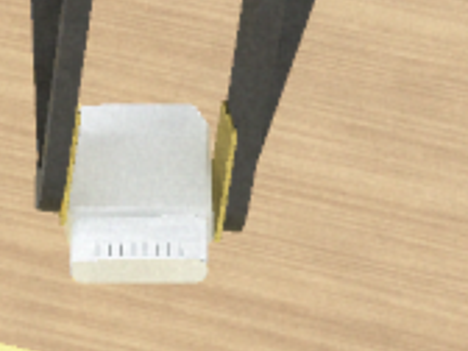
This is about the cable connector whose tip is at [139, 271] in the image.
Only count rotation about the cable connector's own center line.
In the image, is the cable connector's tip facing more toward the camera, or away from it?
toward
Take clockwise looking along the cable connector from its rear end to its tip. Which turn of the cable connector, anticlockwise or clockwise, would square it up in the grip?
anticlockwise
